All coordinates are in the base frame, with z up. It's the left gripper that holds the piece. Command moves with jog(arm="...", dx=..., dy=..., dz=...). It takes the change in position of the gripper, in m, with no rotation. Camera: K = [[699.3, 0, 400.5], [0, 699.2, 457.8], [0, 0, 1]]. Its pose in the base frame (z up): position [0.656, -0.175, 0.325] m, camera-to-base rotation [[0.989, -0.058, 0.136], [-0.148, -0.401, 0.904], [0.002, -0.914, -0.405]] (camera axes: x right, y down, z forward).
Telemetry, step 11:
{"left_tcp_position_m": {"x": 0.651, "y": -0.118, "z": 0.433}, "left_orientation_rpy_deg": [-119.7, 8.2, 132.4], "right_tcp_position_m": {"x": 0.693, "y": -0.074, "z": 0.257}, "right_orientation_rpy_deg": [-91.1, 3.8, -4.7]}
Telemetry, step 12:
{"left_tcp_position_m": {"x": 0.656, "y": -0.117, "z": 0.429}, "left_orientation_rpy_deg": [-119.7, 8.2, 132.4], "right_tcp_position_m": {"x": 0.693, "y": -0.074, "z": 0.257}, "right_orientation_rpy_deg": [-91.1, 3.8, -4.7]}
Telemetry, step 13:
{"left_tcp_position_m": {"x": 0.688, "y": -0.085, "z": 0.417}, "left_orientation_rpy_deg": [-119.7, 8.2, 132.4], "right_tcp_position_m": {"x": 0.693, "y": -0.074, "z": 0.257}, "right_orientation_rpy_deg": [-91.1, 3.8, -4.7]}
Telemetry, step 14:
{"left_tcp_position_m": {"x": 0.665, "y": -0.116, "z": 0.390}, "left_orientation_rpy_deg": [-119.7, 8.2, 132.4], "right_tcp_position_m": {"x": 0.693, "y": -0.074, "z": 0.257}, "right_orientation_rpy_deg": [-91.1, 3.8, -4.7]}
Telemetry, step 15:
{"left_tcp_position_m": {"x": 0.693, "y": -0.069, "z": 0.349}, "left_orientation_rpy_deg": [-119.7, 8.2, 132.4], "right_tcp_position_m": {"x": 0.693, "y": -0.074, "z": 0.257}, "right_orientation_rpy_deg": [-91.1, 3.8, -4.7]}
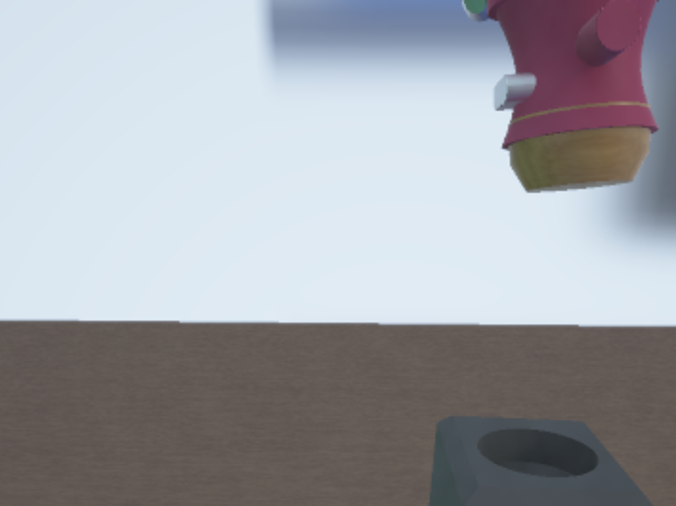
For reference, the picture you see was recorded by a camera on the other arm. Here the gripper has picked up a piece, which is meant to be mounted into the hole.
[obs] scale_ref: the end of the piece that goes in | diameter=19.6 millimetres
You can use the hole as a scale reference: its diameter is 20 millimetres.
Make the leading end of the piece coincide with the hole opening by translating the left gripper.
jog(arm="left", dx=-0.004, dy=-0.003, dz=-0.041)
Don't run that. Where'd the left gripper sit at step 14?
{"x": 0.665, "y": -0.116, "z": 0.390}
